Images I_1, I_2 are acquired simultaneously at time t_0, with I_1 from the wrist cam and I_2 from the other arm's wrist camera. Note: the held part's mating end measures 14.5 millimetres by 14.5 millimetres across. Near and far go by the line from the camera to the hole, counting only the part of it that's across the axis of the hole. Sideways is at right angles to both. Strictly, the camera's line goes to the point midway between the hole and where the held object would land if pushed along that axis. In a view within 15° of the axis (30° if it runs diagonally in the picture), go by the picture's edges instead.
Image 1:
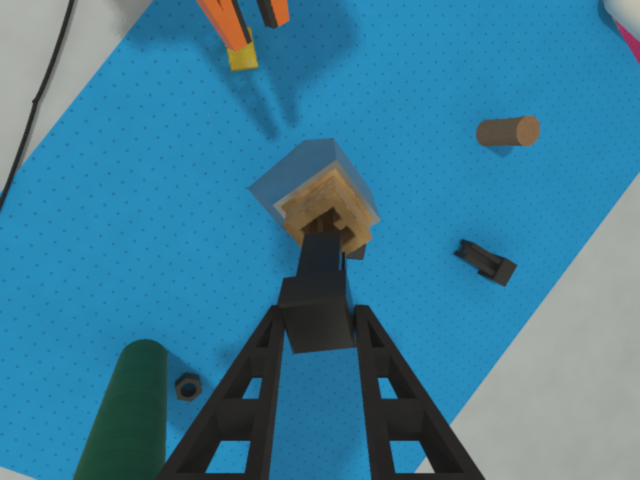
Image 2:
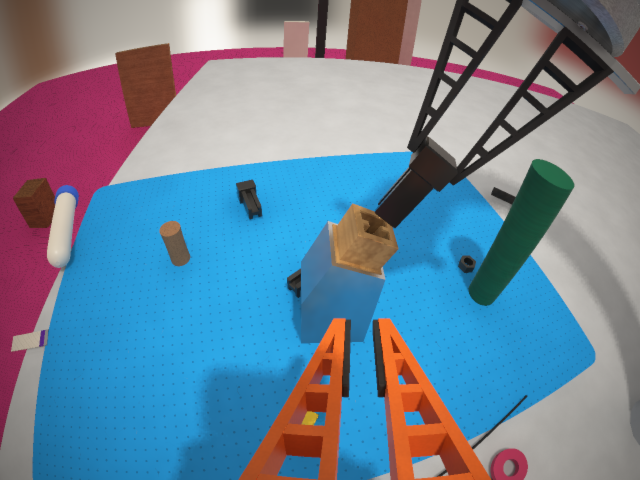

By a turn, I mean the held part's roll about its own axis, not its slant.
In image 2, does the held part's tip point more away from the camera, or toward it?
Away
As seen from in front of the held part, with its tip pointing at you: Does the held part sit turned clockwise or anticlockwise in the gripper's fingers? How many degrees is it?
Clockwise, 12°
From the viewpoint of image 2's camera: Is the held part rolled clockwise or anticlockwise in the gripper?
Anticlockwise
